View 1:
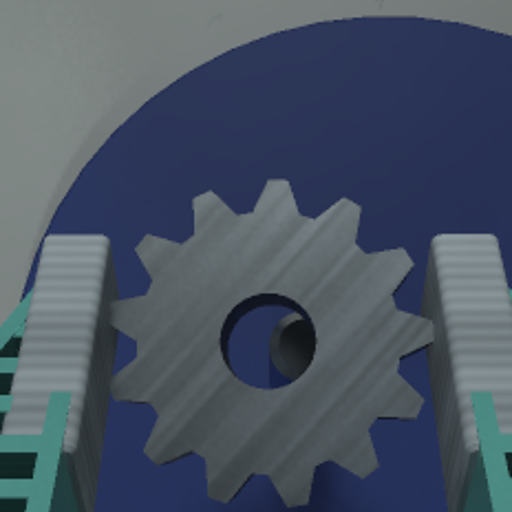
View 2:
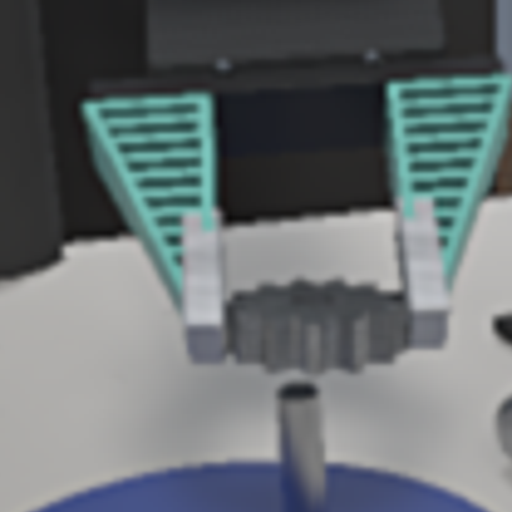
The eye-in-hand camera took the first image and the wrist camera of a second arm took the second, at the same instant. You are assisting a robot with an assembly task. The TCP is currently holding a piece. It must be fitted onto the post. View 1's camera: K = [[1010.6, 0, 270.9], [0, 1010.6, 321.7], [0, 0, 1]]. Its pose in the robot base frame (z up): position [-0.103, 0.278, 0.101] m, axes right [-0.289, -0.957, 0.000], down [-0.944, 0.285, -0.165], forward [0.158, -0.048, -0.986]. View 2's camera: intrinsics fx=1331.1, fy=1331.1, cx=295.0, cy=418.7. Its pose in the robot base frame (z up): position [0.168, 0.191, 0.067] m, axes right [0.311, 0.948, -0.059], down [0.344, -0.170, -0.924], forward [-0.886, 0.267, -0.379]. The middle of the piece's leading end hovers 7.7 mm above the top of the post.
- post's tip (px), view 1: (305, 345)
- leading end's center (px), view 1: (272, 349)
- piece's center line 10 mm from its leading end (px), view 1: (268, 341)
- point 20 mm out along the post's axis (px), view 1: (311, 320)
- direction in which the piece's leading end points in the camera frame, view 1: [0.05, 0.11, 0.99]
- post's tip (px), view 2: (297, 386)
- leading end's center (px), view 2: (316, 348)
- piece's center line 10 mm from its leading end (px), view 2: (315, 303)
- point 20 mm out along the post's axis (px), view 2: (291, 297)
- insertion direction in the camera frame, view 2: [0.06, 0.92, 0.38]
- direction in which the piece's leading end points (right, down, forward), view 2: [0.01, 0.94, 0.33]
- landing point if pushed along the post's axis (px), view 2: (318, 382)
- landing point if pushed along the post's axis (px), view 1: (272, 357)

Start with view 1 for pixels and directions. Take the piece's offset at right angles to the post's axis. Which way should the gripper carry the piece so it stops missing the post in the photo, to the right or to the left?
It should carry it to the right.

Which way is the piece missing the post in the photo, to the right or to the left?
It's missing it to the left.

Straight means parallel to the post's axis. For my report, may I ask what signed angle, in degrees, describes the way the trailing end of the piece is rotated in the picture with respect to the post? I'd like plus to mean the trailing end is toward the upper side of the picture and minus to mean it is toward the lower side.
-3°

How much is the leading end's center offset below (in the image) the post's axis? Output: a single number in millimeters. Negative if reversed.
1.6

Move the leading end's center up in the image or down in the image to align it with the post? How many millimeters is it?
up, 1.6 mm

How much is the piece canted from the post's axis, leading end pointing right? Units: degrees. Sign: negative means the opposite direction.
3

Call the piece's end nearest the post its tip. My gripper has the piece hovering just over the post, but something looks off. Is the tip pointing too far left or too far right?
Too far right.

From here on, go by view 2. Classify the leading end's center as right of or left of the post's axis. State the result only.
right

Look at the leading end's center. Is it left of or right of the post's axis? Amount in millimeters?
right, 4.5 mm

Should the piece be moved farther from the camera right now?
No
